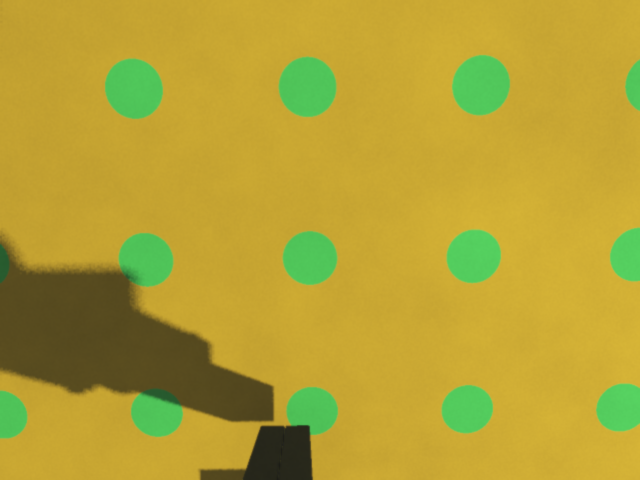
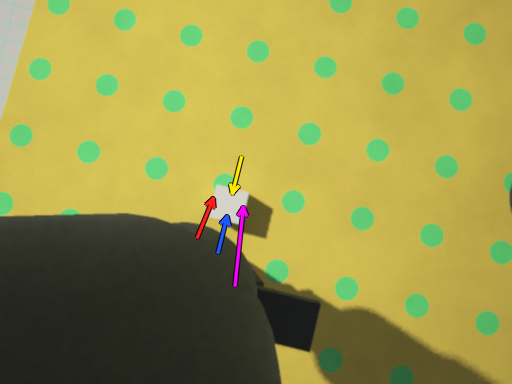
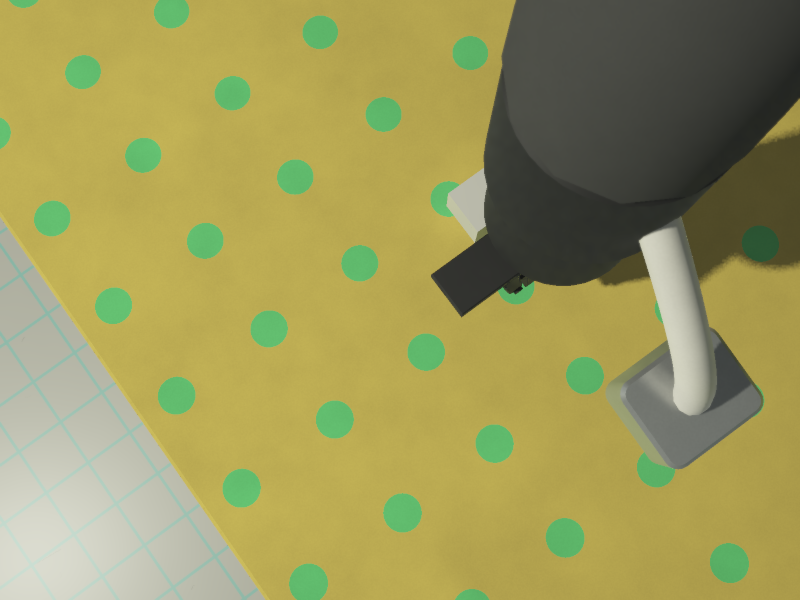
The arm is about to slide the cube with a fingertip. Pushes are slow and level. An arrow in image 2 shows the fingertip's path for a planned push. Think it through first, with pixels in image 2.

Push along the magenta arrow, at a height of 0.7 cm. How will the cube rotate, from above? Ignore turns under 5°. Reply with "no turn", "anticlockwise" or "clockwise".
Center of mass: (230, 204)
Path: (235, 285) to (243, 207)
Looking along the push, its line passes 1.0 cm right of the center of mass.
Pushing on the right turns it counterclockwise.
Answer: anticlockwise
